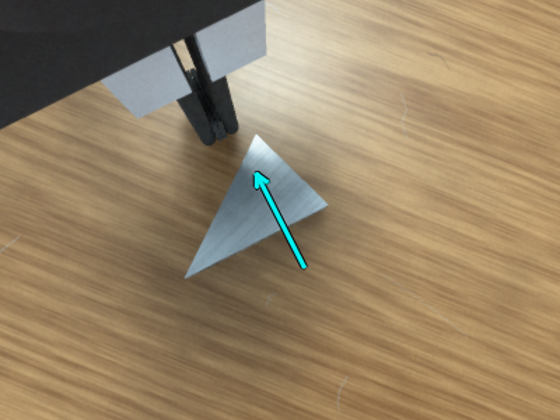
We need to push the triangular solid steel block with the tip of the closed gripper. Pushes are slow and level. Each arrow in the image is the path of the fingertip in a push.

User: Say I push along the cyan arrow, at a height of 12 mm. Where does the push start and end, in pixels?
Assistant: From (303, 266) to (256, 174)

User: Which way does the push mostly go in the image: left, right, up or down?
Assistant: up

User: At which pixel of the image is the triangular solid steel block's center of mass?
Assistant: (257, 207)

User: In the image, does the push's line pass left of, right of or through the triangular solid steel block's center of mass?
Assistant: Right of it

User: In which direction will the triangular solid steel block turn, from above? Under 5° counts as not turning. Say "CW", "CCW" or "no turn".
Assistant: CCW
